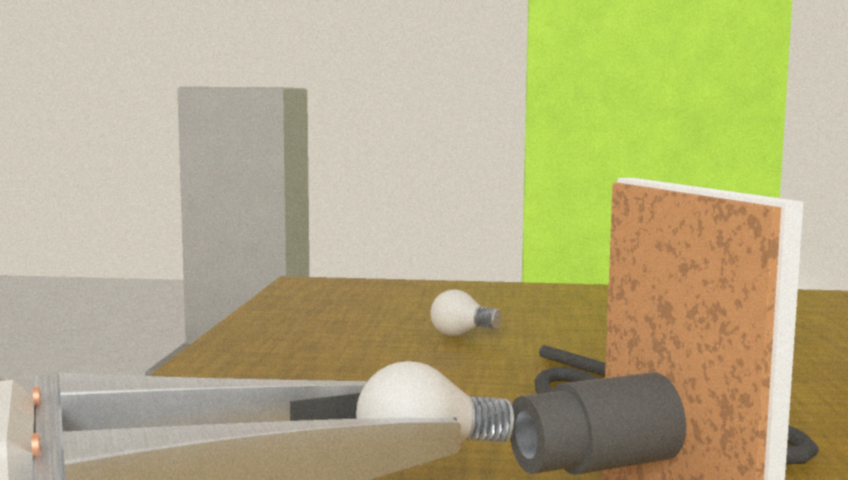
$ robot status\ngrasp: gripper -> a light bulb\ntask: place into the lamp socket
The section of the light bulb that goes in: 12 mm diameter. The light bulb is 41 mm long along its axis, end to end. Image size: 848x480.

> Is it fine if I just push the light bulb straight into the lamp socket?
Not yet. Swing the light bulb's back end 11° down in the image and 2° towards the camera, pivoting on its leading end. Shift the light bulb 4.4 mm down in the image and 1.0 mm towards the camera. Then guide it straight in.
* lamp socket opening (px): [526, 434]
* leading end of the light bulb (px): [505, 420]
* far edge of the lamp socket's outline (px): [515, 436]
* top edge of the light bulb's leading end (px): [506, 399]
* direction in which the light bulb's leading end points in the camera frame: [0.95, 0.12, 0.29]
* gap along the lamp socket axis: 4.8 mm
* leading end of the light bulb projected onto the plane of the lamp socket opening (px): [521, 418]
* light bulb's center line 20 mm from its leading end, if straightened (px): [437, 430]
